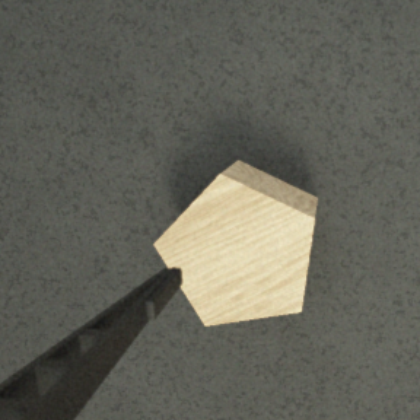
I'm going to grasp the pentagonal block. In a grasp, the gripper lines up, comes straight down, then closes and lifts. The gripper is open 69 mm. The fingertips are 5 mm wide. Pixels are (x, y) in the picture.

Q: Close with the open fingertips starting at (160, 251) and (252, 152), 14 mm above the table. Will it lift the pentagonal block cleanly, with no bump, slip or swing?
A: Yes
